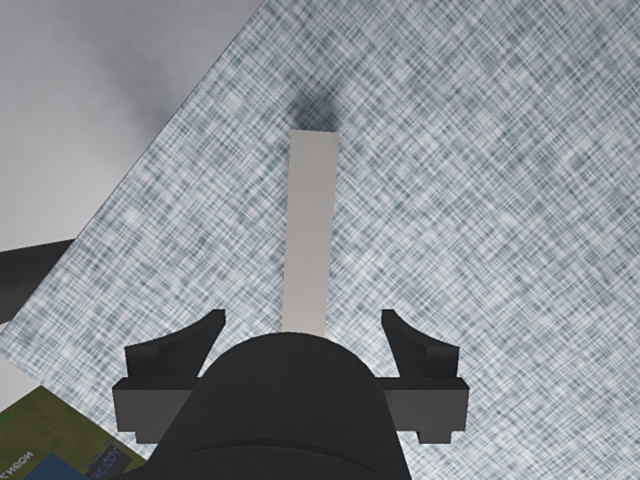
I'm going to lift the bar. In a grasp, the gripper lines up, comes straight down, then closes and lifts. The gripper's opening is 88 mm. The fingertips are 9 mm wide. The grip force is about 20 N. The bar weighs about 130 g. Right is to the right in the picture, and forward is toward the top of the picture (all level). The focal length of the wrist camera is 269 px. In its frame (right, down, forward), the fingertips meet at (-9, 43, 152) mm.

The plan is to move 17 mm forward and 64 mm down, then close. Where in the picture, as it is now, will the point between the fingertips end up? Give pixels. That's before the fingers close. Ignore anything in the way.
(307, 259)

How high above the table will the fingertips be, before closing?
9 mm

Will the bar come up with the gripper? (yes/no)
yes

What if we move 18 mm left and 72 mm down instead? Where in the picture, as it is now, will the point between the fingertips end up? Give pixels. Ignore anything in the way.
(286, 277)

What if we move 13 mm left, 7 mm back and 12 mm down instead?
(283, 318)
